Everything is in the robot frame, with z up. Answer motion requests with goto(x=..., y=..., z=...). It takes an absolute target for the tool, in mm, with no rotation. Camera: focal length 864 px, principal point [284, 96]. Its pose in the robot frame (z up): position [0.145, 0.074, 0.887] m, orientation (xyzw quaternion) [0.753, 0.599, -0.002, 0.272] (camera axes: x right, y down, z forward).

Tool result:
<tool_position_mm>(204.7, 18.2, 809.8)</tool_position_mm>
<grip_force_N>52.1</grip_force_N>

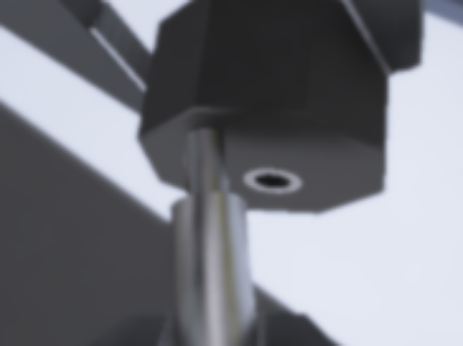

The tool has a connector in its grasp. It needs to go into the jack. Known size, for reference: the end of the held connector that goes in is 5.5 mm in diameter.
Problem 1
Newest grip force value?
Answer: 52.1 N

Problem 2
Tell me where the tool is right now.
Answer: (204.7, 18.2, 809.8)

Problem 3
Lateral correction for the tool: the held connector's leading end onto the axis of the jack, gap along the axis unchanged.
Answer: goto(x=220.4, y=19.1, z=797.8)
